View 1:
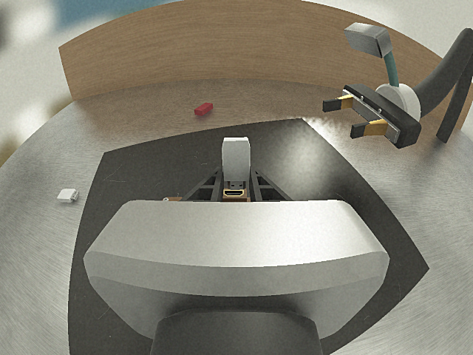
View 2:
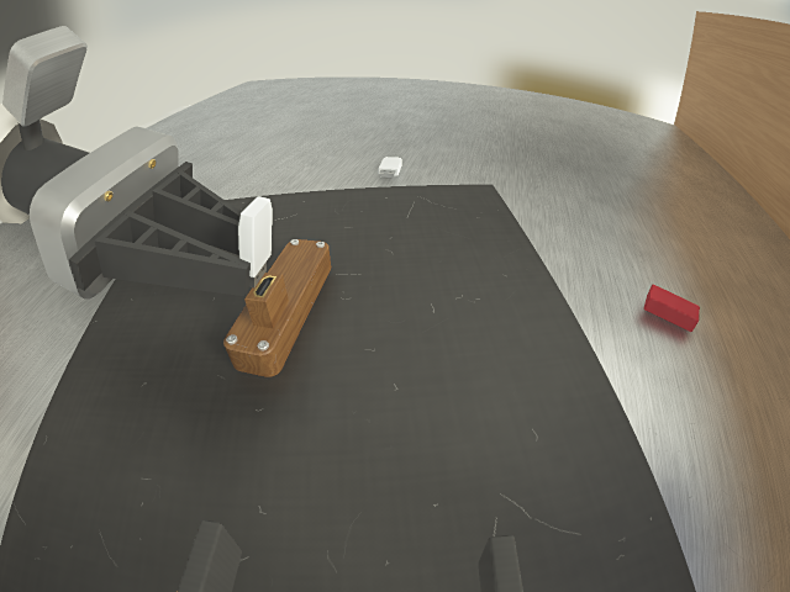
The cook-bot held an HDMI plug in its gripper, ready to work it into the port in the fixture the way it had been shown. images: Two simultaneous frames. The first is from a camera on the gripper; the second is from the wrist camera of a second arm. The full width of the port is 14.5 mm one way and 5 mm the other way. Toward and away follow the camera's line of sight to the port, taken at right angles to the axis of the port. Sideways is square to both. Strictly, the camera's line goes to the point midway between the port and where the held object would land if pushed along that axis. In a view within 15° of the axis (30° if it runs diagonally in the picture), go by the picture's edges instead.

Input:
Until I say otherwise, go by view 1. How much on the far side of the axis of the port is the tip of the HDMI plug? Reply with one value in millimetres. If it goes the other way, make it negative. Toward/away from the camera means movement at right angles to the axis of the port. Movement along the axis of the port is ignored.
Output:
-1.3
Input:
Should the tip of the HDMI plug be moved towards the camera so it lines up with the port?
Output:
no
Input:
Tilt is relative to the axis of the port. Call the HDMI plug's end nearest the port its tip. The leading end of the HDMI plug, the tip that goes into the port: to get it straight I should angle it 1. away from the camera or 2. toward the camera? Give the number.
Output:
1
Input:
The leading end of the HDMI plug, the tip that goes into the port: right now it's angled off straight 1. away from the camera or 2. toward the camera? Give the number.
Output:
2
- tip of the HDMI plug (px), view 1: [236, 188]
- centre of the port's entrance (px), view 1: [233, 193]
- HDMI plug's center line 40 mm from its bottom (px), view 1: [235, 139]
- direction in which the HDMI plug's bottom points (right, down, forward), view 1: [0.02, 0.85, 0.52]
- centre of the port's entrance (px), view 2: [263, 286]
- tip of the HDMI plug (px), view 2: [256, 278]
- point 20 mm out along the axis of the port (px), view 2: [255, 253]
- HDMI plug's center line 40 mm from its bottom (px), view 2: [255, 207]
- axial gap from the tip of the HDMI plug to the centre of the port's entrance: 6.8 mm
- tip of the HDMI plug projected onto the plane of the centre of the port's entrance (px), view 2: [259, 289]
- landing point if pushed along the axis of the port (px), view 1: [236, 194]
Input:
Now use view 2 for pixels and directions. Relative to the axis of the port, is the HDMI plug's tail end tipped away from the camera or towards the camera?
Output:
towards
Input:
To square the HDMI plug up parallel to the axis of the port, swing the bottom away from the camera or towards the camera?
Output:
towards
